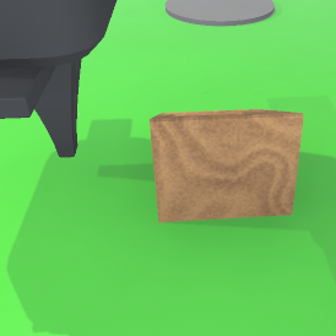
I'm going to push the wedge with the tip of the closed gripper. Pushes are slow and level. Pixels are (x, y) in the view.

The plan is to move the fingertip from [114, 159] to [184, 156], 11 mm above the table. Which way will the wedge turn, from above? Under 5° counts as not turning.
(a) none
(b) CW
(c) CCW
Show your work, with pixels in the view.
In the view, it goes mostly right.
The center of mass is at [219, 145]. Projected to the push's height, it's at [219, 153].
The push's line passes through the center of mass.
Pushing right, through the center of mass, slides it with almost no turn.
Answer: a
